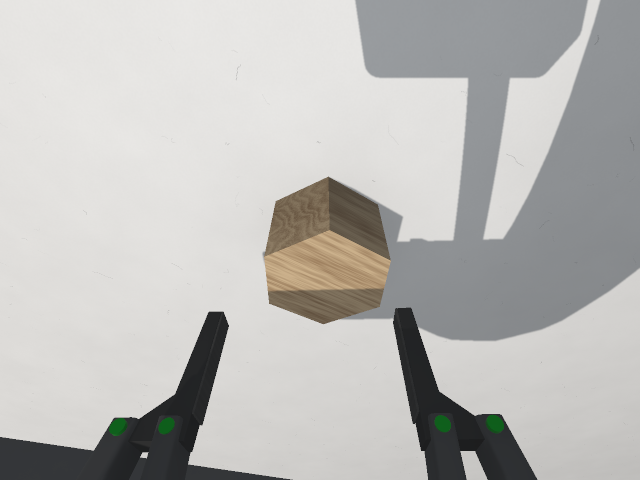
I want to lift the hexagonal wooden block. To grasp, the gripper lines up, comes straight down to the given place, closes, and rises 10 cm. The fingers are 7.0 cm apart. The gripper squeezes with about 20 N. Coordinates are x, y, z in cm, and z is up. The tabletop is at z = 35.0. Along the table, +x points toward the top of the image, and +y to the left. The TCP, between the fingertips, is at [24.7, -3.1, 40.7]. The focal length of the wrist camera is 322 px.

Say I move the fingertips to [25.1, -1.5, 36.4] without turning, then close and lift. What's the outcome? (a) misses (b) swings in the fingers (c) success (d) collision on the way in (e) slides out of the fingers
d
